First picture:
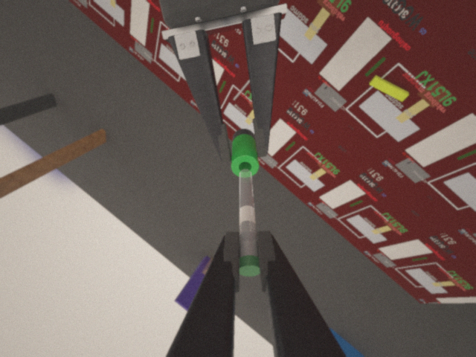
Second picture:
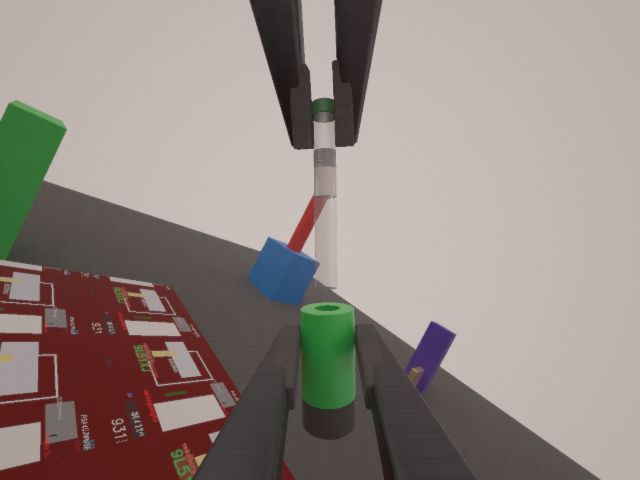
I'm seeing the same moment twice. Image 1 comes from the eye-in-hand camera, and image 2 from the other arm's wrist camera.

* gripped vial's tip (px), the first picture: [245, 173]
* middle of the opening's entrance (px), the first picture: [245, 167]
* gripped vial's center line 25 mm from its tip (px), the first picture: [246, 192]
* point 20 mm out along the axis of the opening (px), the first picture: [245, 180]
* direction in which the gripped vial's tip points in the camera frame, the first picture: [0.00, -0.64, 0.77]
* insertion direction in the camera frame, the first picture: [0.00, -0.64, 0.77]
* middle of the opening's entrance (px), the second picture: [327, 308]
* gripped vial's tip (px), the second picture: [326, 288]
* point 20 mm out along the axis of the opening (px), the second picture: [326, 266]
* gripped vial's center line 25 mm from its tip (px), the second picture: [326, 236]
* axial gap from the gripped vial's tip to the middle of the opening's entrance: 10 mm
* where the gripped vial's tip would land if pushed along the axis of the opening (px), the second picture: [327, 308]
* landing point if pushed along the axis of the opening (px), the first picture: [245, 167]
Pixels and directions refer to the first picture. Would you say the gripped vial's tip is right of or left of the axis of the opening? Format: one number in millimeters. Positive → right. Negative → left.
0
